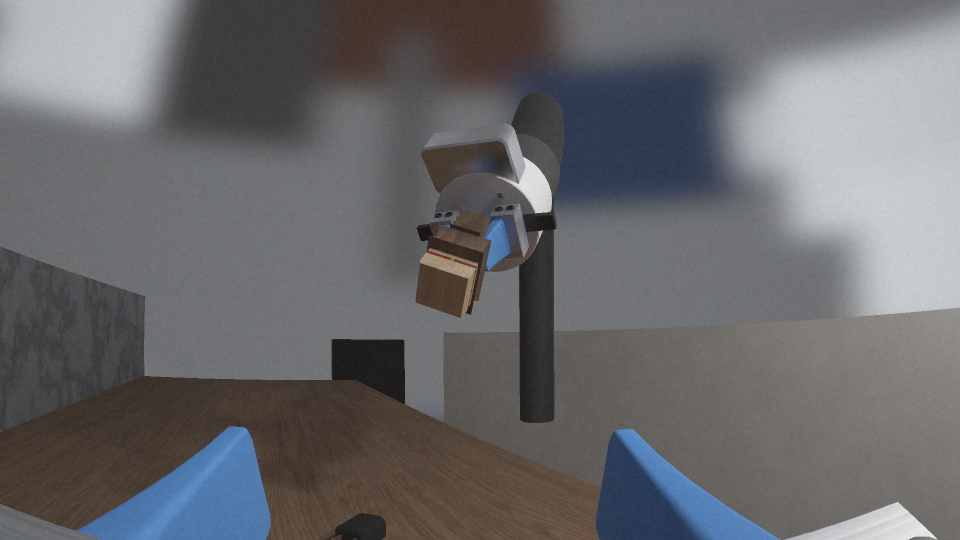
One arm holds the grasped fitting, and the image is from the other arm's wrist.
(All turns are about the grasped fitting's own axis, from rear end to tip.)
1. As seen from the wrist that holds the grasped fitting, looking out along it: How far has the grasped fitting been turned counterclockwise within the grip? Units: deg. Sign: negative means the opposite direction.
24

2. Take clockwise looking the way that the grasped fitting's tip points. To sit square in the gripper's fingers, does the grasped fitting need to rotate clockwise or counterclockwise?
Clockwise

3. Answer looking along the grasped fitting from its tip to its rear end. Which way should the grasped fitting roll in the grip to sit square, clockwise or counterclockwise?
Counterclockwise

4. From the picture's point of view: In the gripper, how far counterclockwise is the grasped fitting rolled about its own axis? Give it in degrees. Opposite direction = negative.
-24
